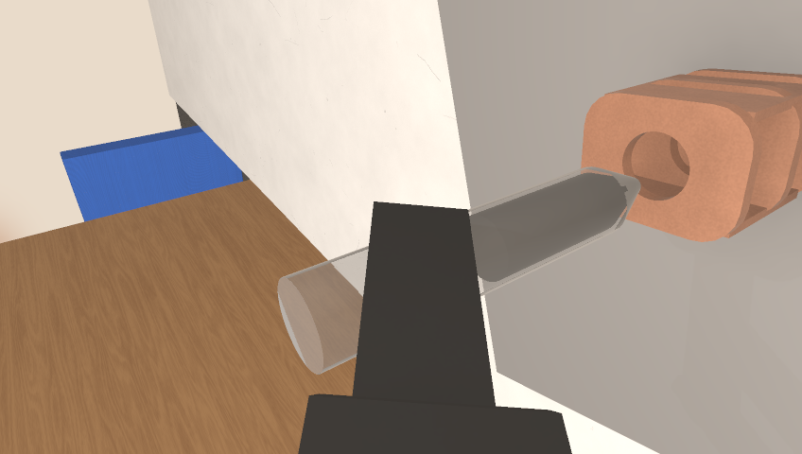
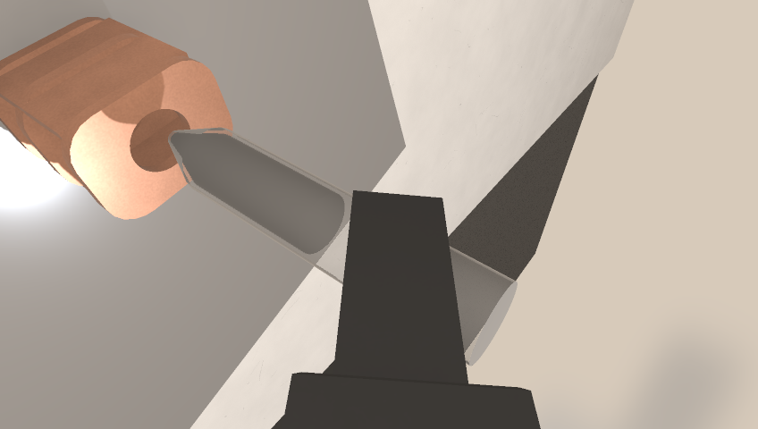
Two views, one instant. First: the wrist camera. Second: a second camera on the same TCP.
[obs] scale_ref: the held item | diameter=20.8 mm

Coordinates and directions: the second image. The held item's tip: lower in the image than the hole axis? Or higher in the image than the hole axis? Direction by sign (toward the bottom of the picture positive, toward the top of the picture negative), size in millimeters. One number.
-3.0
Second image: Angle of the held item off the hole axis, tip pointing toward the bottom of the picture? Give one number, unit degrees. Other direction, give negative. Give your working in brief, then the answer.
Tip at (175, 138)
50 mm back along its center line: (288, 203)
If it were straight, that would be at (288, 203)
The difference has a component of 0.0 px toward the bottom of the picture
At about 3.69 px/mm, that's 0.0 / 3.69 = 0.0 mm
Its rear end leans asin(0.0 / 50) = 0° that way
Final answer: 0
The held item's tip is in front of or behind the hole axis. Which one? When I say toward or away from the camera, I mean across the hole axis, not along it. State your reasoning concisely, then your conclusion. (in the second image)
The second image: tip at (175, 138), hole at (162, 141)
The first image: tip at (633, 185), hole at (654, 166)
Let g be the gap along the axis, d the offset away from the second image's camera, and s the offset downward in the second image
s ≈ -3.0 mm
In the second image it looks 2.7 mm out along the axis: 0.64 g + 0.77 d + 0.01 s = 2.7
In the first image it looks 2.9 mm across the axis (down is positive): -0.99 d + 0.14 s = 2.9
Solving: g = 8.3 mm, d = -3.4 mm
Final answer: in front
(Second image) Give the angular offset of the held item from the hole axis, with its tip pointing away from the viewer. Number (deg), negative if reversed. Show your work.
If it were straight, the held item would be seen about 41° from end-on
It's seen about 41° from end-on
Its rear end leans 41 - 41 = 0°
Final answer: 0
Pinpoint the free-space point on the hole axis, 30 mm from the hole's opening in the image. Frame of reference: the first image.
(592, 191)
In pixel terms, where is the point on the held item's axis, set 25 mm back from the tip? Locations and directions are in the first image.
(580, 207)
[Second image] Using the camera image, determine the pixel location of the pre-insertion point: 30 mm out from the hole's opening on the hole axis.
(221, 176)
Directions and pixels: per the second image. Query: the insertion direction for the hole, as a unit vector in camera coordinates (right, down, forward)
[-0.80, -0.43, 0.43]
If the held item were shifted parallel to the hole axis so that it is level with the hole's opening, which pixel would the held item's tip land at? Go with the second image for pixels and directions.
(159, 128)
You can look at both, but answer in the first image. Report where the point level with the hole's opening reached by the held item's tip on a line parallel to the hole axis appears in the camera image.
(648, 178)
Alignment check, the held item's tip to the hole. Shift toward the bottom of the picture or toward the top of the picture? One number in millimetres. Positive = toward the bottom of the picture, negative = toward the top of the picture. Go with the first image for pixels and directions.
-2.8
